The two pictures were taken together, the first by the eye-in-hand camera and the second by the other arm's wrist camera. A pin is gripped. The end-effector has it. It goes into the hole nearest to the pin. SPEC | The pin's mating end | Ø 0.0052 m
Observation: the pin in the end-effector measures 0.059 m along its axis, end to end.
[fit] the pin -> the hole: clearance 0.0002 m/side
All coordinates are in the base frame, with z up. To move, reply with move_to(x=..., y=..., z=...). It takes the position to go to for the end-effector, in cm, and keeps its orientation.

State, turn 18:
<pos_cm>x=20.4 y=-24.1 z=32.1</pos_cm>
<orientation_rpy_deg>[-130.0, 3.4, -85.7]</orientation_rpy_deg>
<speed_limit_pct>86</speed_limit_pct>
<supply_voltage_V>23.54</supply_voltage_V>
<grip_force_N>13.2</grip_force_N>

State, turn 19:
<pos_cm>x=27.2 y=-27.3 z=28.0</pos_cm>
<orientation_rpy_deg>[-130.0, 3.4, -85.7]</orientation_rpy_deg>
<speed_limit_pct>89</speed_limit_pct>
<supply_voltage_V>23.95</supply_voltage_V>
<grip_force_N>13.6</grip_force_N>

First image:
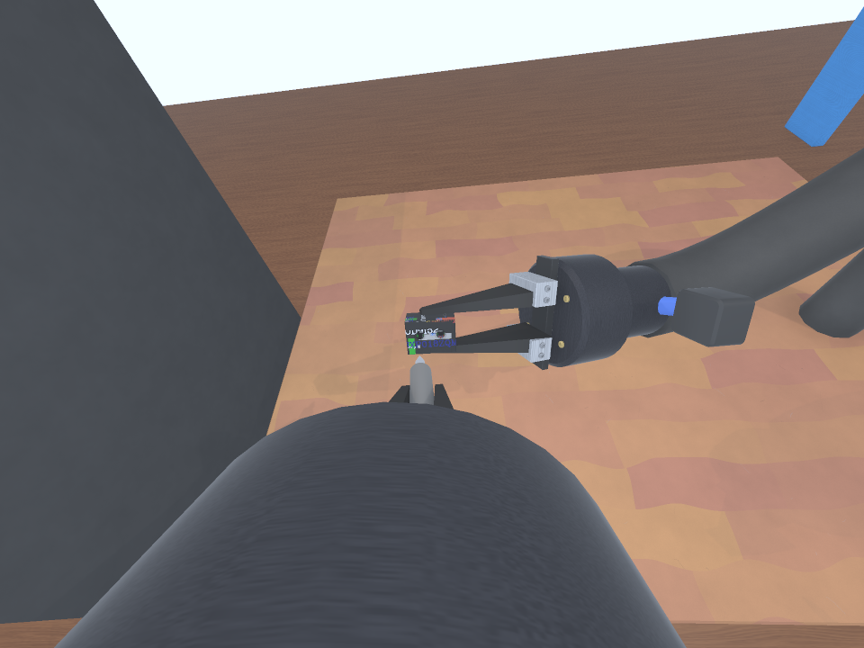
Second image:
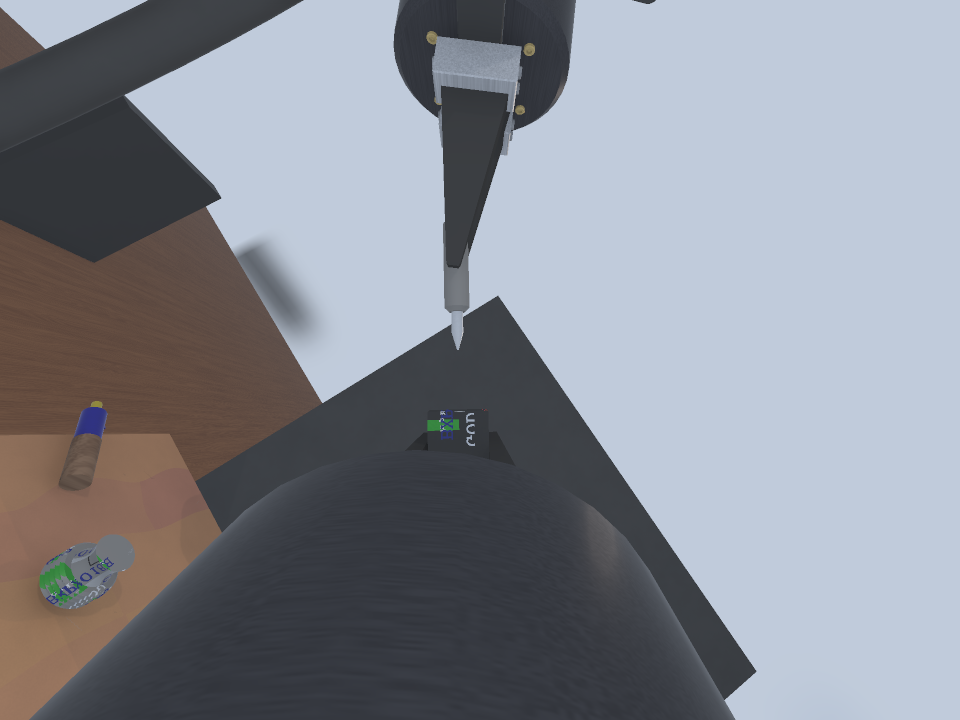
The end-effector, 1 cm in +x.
move_to(x=28.2, y=-27.3, z=28.0)
